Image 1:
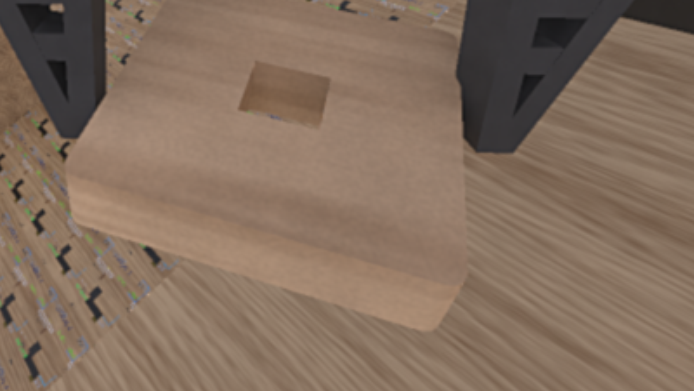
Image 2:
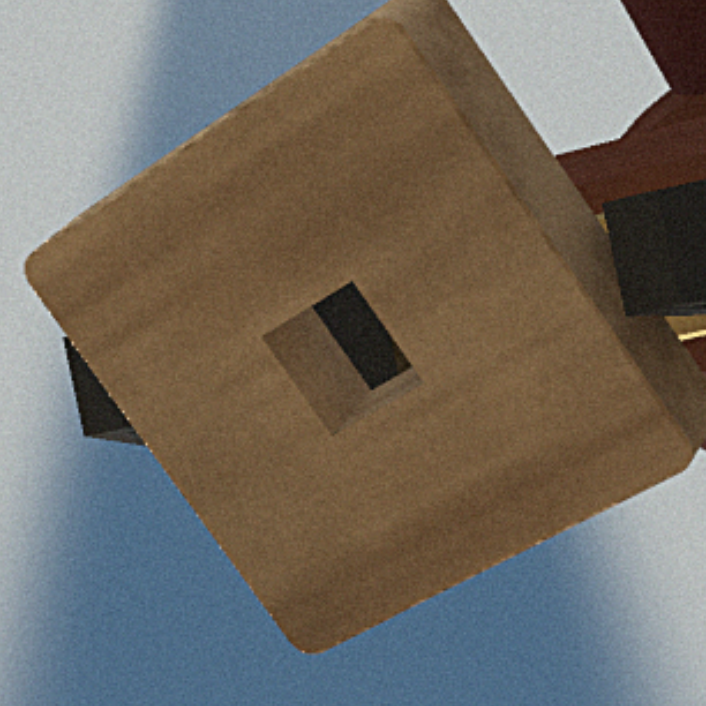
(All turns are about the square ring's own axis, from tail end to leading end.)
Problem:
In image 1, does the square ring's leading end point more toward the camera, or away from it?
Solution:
away
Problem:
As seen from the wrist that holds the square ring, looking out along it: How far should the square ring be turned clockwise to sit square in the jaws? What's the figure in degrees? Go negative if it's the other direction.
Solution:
-16
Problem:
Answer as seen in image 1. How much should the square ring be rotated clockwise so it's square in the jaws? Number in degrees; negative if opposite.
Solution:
-16
